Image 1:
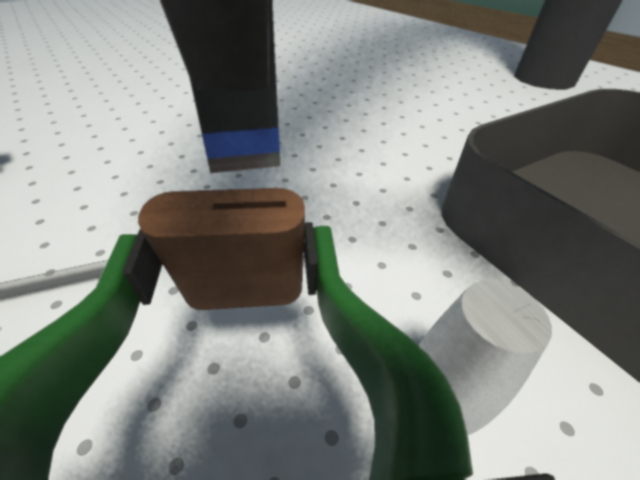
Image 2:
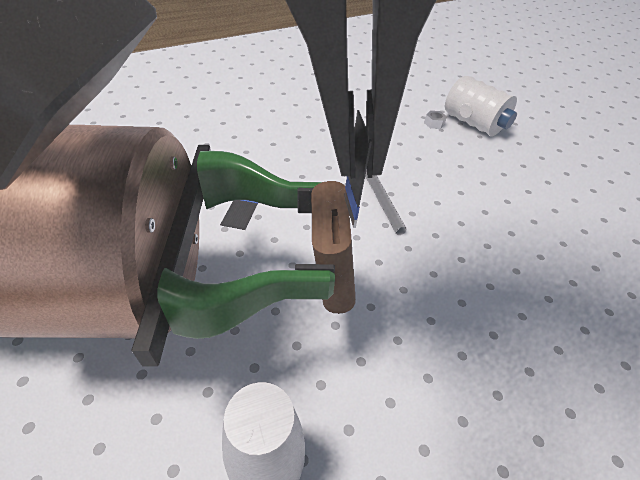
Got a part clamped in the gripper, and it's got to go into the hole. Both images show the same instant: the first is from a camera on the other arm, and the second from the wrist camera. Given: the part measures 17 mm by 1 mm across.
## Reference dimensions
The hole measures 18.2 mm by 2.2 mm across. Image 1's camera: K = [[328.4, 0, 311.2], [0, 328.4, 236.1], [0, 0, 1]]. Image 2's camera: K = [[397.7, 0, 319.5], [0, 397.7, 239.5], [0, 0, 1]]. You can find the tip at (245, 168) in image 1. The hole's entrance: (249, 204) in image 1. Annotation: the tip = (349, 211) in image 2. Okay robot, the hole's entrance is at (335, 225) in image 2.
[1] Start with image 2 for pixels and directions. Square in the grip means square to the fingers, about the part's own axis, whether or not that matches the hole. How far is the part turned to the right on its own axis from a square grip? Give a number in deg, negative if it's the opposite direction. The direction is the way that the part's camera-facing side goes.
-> 11

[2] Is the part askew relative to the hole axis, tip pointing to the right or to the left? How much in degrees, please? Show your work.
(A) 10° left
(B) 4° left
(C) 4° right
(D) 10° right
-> Tip at (349, 211)
30 mm back along its center line: (361, 141)
If it were straight, that would be at (344, 141)
The difference has a component of 16.6 px to the right
At about 3.25 px/mm, that's 16.6 / 3.25 = 5.1 mm
Its rear end leans asin(5.1 / 30) = 10° that way, so its tip points to the left
So: A

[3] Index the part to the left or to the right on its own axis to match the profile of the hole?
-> left
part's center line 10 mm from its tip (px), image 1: (240, 130)
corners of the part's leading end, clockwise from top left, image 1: (210, 171), (280, 164), (280, 166), (210, 173)
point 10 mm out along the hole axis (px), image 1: (244, 174)
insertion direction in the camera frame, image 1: [-0.04, 0.60, 0.80]
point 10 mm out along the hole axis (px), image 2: (333, 206)
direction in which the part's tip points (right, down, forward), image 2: [-0.07, 0.67, 0.74]
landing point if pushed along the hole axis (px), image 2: (350, 223)
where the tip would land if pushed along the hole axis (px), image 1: (248, 187)

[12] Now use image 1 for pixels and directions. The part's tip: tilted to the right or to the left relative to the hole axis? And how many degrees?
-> 1° left
